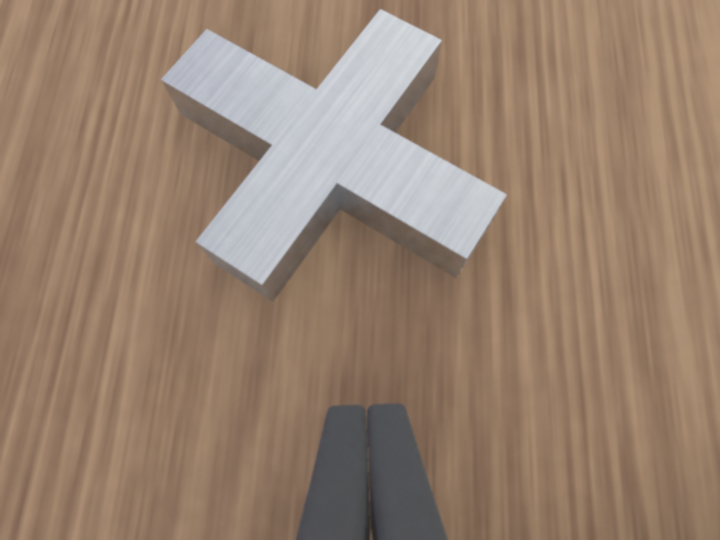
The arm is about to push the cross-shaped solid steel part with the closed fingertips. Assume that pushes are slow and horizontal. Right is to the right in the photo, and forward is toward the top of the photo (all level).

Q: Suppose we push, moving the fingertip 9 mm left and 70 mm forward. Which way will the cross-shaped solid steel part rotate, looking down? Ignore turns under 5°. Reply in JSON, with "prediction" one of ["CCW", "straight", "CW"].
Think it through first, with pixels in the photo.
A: The push goes from (367, 441) to (333, 163).
In the photo, it goes mostly up.
The center of mass is at (328, 150). Projected to the push's height, it's at (327, 144).
The push's line passes through the center of mass.
Pushing up, through the center of mass, slides it with almost no turn.
Answer: {"prediction": "straight"}

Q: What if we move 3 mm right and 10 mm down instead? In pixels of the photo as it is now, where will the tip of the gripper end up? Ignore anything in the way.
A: (378, 442)
